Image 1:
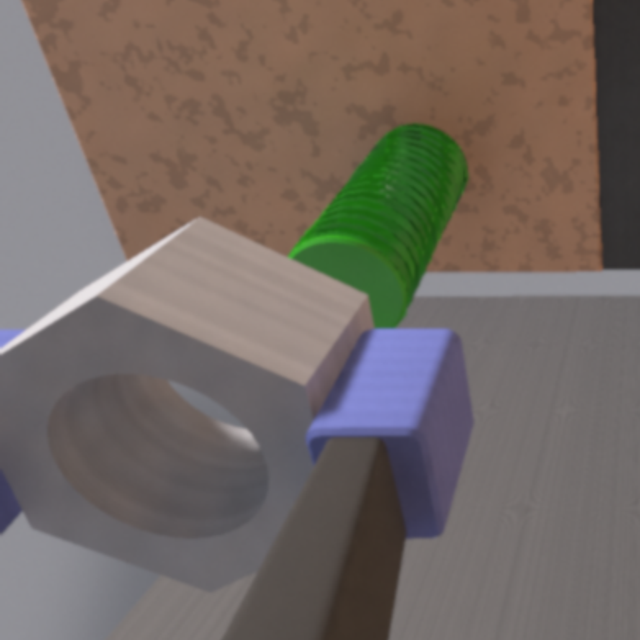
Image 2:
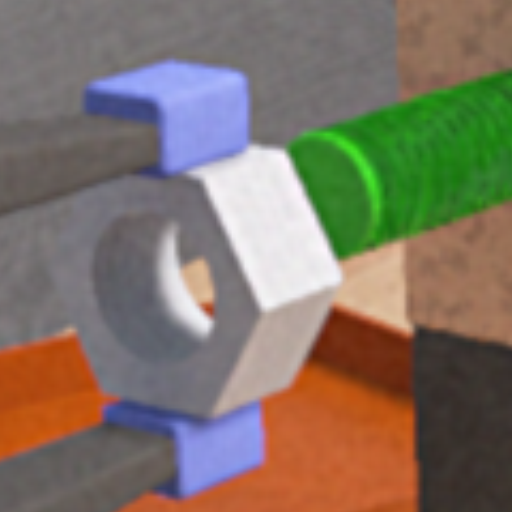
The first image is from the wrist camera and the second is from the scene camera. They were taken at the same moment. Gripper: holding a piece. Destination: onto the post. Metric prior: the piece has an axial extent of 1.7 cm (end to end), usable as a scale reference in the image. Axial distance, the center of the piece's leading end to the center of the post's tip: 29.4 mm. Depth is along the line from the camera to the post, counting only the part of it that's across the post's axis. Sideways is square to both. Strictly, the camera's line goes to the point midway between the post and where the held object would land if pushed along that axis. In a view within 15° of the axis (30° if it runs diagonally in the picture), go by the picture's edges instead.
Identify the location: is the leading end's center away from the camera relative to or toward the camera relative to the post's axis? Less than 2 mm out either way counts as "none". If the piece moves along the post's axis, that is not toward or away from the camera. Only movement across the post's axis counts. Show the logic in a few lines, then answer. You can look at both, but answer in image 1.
Image 1: leading end at [245, 361], post at [343, 293]
Image 2: leading end at [233, 259], post at [322, 198]
Let g be the gap along the axis, d the offset away from image 1's camera, and s the offset to the right in image 1
s ≈ -5.5 mm
In image 1 it looks 12.1 mm out along the axis: 0.62 g + 0.78 d + 0.03 s = 12.1
In image 2 it looks 3.9 mm across the axis (down is positive): -0.87 d + 0.49 s = 3.9
Solving: g = 29.3 mm, d = -7.6 mm
Answer: Toward

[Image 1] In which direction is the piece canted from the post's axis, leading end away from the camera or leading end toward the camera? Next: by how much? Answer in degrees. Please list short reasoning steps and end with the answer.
If it were straight, the piece would be seen about 45° from end-on
It's seen about 44° from end-on
Its tail end leans 45 - 44 = 1° toward the camera, so its leading end points away from the camera
Answer: Away, 1°

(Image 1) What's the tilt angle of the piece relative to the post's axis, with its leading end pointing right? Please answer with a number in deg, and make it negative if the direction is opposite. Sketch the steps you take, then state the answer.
Leading end at [245, 361]
10 mm back along its center line: [198, 415]
If it were straight, that would be at [202, 419]
The difference has a component of 5.6 px left
At about 10.3 px/mm, that's 5.6 / 10.3 = 0.5 mm
Its tail end leans asin(0.5 / 10) = 3° that way, so its leading end points right
Answer: 3
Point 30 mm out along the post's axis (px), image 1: [261, 425]
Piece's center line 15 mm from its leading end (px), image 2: [161, 284]
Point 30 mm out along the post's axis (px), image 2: [179, 247]
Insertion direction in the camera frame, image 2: [0.66, -0.20, 0.72]
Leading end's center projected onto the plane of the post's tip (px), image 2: [372, 209]
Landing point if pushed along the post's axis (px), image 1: [332, 240]
